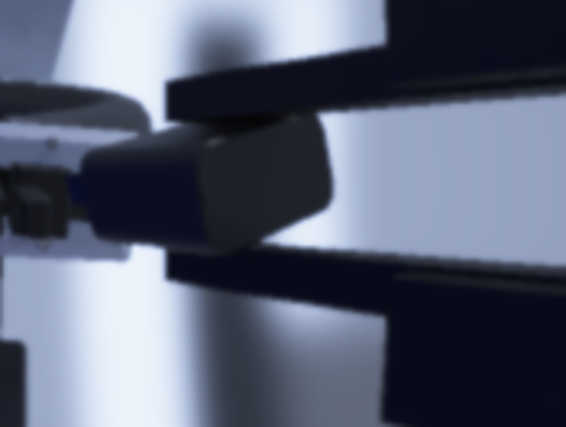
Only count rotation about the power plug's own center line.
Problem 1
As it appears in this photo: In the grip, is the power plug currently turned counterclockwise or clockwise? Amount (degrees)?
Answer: counterclockwise, 14 degrees
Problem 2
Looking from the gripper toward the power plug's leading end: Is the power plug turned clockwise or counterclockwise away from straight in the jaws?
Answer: counterclockwise
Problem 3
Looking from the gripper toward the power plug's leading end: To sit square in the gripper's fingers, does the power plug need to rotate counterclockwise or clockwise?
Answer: clockwise
